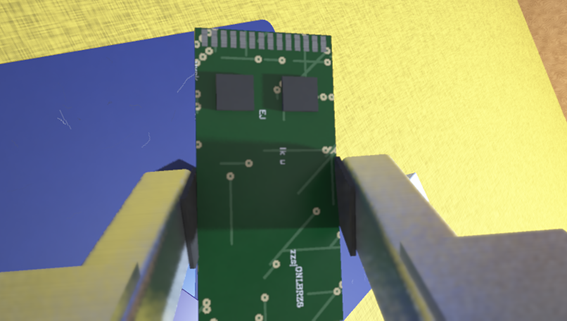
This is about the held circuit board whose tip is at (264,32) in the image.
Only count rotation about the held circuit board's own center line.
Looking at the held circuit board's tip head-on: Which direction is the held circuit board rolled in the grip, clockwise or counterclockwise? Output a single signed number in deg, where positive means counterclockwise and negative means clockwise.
13.8

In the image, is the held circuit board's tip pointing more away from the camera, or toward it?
Away
